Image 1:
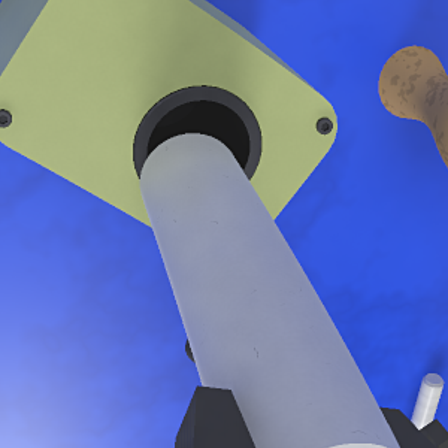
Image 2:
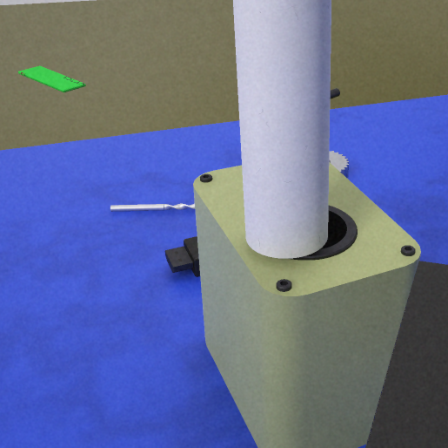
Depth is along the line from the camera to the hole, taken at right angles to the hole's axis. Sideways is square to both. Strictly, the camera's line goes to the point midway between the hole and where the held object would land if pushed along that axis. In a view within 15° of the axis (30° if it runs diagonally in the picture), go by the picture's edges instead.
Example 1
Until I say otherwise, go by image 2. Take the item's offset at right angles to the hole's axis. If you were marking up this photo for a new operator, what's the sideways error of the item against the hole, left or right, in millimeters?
Left, 5.6 mm
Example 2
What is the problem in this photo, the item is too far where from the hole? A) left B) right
A
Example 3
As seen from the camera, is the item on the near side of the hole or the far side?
near
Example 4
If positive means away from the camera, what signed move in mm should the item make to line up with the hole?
+5.4 mm
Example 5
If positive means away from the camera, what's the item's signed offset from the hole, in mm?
-5.4 mm
